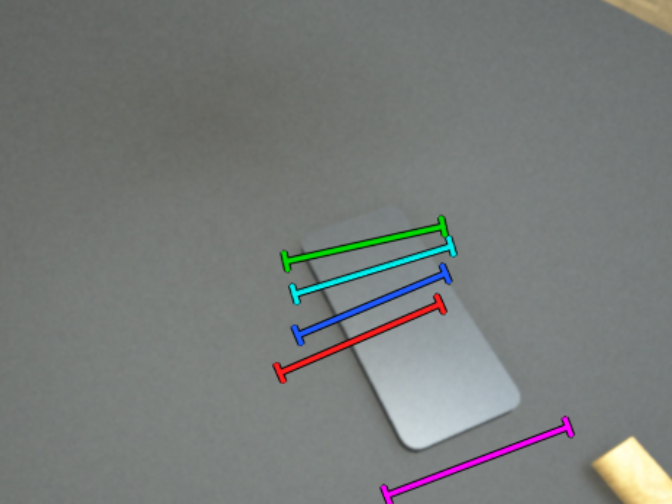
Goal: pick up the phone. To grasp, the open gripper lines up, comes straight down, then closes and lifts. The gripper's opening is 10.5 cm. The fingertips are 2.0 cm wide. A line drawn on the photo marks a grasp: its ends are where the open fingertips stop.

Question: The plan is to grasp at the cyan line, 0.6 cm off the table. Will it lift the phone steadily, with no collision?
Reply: Yes
